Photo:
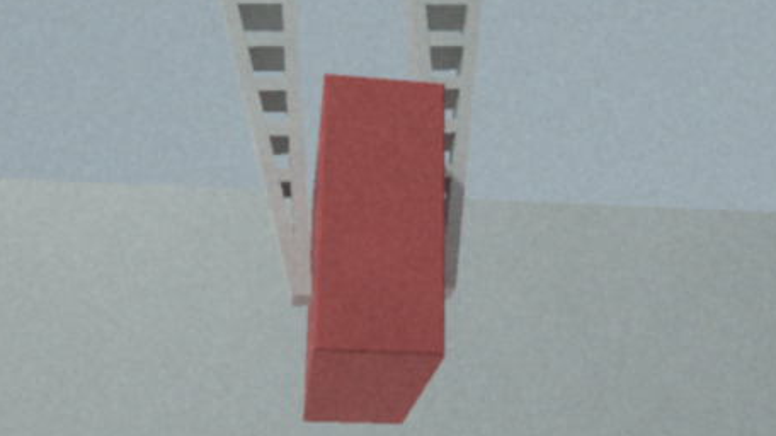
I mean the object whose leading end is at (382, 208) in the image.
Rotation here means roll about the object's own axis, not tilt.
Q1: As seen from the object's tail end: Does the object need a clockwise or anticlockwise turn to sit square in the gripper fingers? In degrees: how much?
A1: clockwise, 5°

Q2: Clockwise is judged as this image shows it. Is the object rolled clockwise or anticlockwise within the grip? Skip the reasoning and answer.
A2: clockwise
